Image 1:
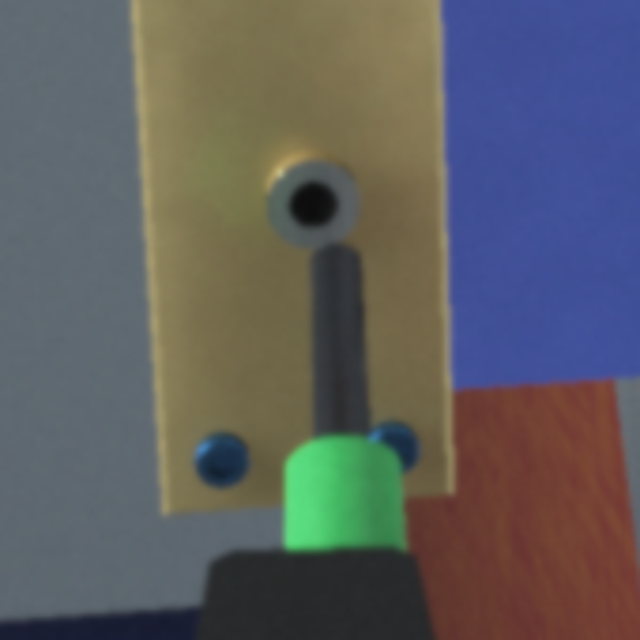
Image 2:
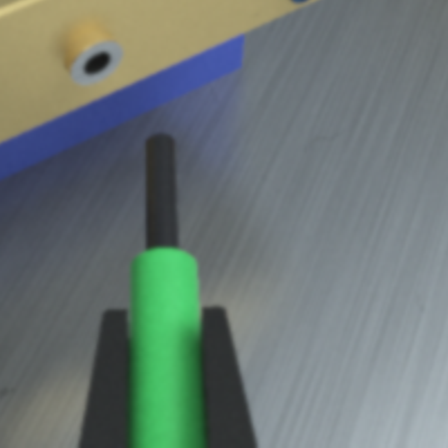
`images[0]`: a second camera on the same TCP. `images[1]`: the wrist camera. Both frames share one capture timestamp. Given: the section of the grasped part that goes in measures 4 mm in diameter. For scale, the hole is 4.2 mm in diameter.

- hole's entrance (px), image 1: [313, 204]
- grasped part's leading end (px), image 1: [335, 254]
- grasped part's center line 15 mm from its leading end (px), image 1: [341, 429]
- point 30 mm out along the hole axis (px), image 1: [339, 369]
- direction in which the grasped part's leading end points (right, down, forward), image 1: [-0.02, -0.63, 0.77]
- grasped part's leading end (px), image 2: [160, 139]
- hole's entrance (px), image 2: [97, 63]
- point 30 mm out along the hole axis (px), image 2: [214, 237]
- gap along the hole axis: 14.6 mm
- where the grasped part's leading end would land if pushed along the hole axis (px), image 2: [107, 62]
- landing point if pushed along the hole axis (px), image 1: [322, 185]

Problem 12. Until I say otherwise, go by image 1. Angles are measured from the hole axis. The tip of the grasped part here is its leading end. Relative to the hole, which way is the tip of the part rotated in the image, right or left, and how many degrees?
Right, 6 degrees

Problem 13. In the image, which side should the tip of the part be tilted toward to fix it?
Left

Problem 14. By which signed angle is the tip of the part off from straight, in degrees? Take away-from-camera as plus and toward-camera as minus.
-28°

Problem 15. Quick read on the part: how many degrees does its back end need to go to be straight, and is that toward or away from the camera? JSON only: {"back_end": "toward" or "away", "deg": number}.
{"back_end": "toward", "deg": 28}

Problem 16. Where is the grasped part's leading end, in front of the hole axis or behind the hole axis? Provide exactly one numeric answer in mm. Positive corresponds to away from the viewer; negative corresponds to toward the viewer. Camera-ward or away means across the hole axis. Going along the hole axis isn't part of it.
-1.5

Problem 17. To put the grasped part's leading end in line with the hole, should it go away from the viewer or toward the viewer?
away

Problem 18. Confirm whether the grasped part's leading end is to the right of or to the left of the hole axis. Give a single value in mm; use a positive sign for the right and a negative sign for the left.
1.0

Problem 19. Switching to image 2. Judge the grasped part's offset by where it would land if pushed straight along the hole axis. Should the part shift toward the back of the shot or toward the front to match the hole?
Toward the front
